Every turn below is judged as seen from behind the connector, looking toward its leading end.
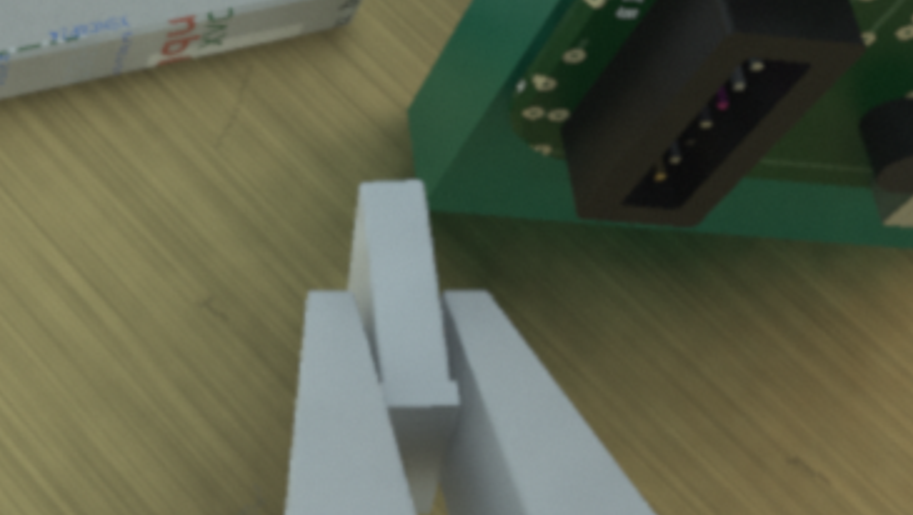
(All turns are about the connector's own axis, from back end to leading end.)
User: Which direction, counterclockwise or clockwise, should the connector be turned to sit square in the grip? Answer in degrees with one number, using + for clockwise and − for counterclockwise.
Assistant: +5
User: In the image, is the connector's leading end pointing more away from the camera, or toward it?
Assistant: Away
